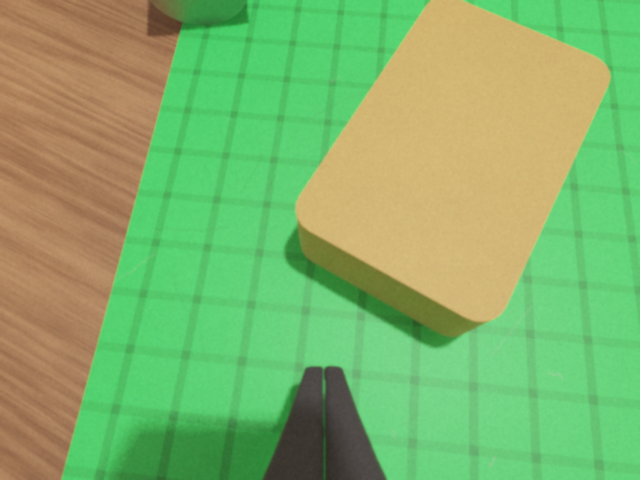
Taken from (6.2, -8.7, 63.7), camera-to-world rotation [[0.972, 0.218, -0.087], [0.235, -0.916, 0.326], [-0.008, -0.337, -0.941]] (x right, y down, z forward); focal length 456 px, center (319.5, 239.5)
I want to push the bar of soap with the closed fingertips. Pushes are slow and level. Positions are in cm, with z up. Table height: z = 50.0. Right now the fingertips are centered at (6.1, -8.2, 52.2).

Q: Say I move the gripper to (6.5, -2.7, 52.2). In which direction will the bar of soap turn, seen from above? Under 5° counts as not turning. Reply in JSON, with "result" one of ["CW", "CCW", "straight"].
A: {"result": "CW"}

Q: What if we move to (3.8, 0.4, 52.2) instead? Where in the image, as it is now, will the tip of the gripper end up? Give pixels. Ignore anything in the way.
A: (314, 77)
